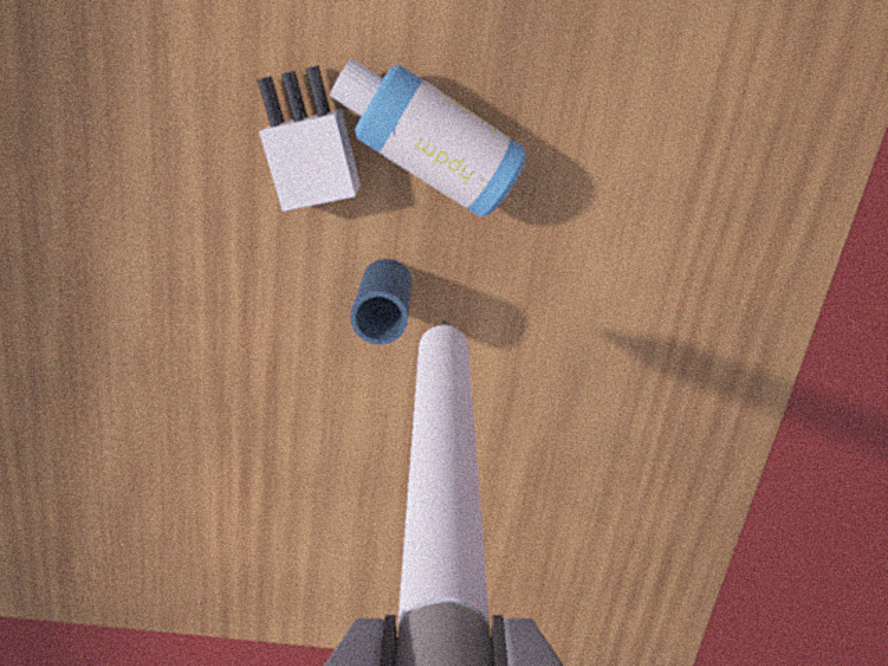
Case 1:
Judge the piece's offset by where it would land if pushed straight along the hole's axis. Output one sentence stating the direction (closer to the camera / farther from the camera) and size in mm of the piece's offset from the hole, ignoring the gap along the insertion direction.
The piece is 6.0 mm closer to the camera.
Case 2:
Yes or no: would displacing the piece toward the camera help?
No
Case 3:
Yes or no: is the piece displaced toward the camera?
Yes
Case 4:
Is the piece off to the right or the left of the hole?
It's off to the right.
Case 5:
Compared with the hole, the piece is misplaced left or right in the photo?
Right
